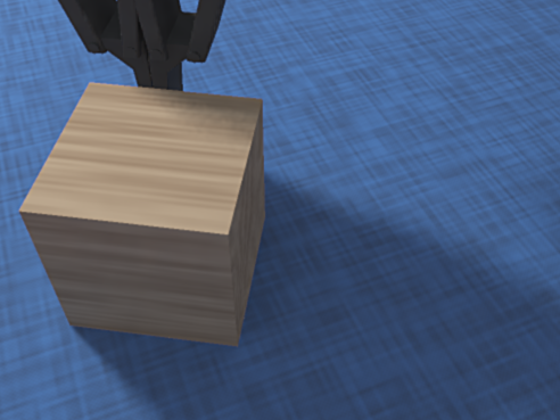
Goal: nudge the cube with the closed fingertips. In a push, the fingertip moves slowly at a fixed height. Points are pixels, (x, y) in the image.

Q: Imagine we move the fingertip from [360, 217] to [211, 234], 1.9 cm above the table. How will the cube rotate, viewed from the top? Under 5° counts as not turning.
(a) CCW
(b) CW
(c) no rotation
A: c
